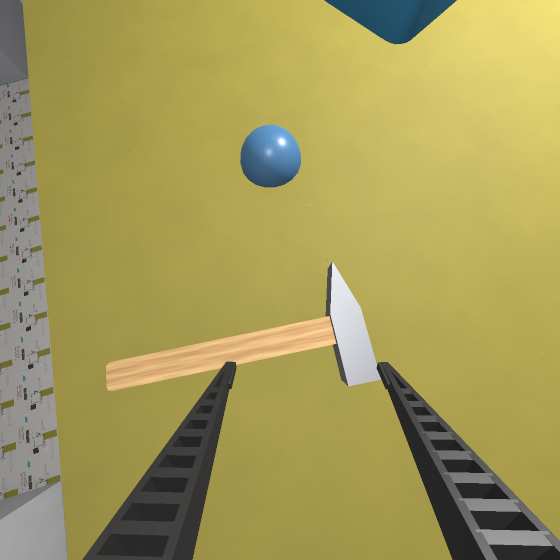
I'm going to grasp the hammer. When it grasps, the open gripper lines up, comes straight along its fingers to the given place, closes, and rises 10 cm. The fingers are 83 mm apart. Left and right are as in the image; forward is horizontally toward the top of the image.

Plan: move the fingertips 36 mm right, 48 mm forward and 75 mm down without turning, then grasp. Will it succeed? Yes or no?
Yes

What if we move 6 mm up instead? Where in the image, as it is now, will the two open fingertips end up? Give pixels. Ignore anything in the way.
(234, 365) and (380, 366)

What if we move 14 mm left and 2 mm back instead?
(213, 368) and (353, 368)
